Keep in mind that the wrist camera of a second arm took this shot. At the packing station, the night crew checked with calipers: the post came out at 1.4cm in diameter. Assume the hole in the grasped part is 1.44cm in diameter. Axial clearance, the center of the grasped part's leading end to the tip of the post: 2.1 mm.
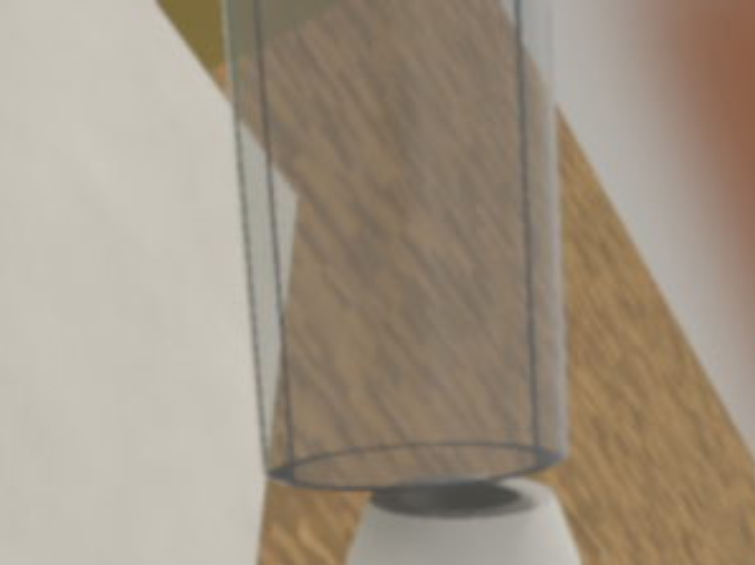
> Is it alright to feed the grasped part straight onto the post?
Not yet. Swing the grasped part's back end 2.0 deg right and 3.5 deg towards the camera, pivoting on its leading end. Move the grasped part 2.6 mm right and 0.8 mm away from the camera. Then push it straight on.
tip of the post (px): [461, 496]
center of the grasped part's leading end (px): [415, 464]
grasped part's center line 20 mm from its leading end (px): [393, 103]
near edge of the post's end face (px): [463, 519]
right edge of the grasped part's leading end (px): [567, 456]
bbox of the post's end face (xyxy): [368, 475, 554, 519]
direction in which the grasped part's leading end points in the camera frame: [0.05, 0.97, 0.24]
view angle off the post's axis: 76.4 deg
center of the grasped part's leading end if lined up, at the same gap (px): [460, 460]
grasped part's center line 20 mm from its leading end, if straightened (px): [405, 102]
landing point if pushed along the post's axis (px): [416, 500]
